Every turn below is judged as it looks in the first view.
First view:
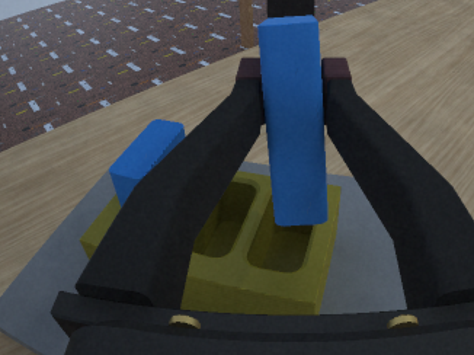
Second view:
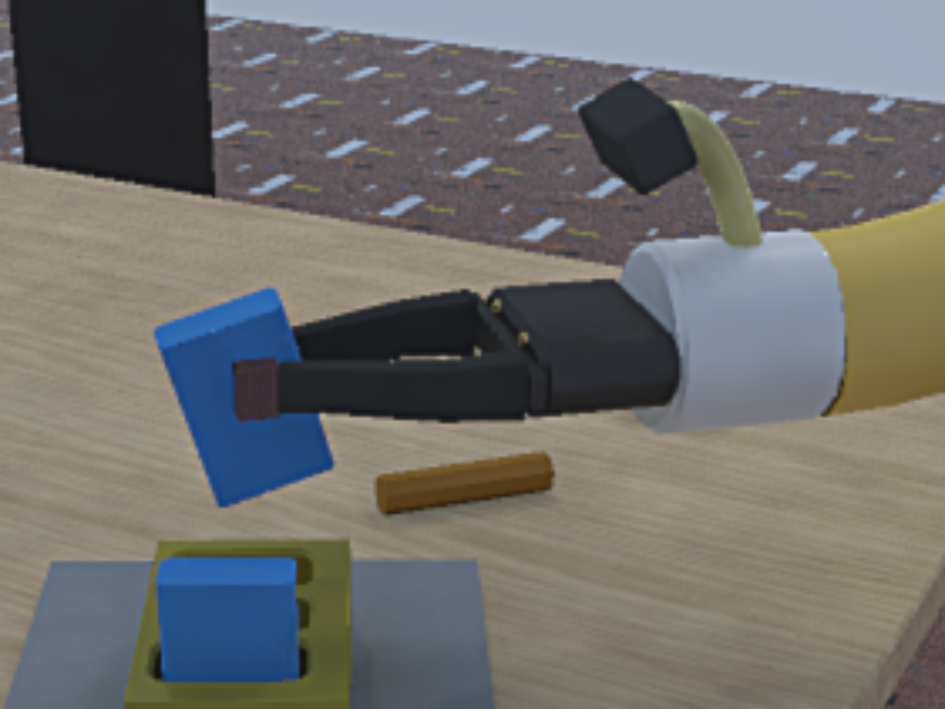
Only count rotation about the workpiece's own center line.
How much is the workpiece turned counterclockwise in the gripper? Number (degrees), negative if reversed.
-1
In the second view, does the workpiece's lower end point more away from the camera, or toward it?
away
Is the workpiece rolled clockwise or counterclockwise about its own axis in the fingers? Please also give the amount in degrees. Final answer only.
clockwise, 1°
